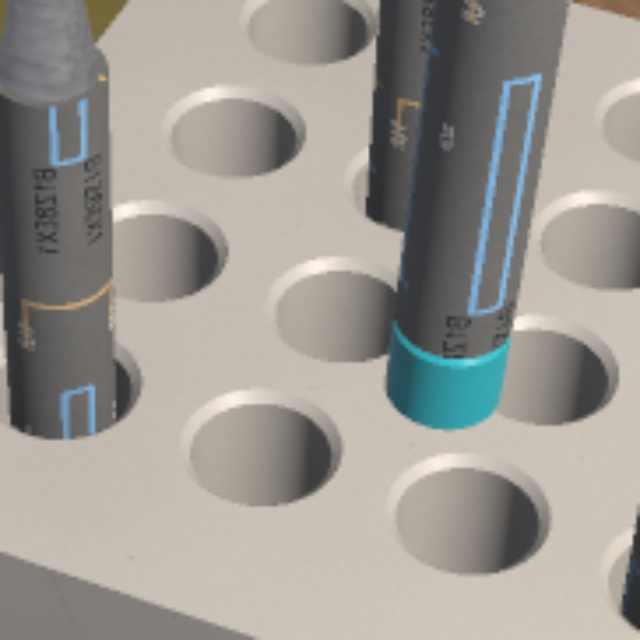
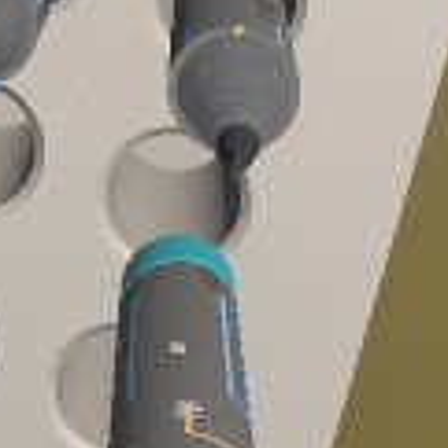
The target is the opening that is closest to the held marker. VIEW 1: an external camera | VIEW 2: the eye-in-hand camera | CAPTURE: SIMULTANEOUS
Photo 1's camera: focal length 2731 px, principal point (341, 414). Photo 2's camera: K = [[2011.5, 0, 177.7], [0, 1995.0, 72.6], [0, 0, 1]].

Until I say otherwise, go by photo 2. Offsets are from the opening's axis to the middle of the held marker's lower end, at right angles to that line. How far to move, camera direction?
4 mm toward the camera.
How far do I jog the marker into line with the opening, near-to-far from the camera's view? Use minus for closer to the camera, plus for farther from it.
-4 mm
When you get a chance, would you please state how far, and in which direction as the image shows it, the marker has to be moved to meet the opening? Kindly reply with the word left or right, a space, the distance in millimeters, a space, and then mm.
left 1 mm
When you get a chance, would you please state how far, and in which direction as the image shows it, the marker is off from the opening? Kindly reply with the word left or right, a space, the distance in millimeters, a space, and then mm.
right 1 mm
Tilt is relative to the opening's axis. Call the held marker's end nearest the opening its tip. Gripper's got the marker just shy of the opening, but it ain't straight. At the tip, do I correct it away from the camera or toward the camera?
Toward
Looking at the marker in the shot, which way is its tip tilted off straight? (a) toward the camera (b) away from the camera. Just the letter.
b
